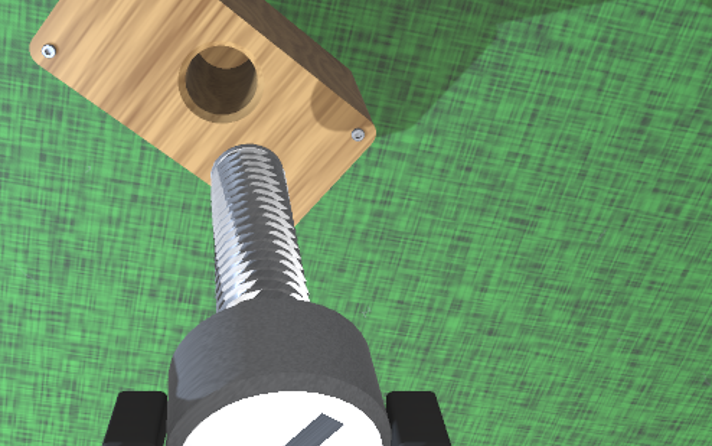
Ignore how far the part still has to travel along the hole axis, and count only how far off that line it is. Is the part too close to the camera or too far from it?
Too far
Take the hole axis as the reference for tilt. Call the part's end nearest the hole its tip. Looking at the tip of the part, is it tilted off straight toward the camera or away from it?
Toward
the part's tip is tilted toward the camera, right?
yes
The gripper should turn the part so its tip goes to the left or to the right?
So the tip goes to the right.
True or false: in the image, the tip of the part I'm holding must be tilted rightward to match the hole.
True
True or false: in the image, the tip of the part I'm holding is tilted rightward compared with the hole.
False
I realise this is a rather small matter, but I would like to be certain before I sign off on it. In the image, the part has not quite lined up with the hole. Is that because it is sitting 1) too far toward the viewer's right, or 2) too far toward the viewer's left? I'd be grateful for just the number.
1
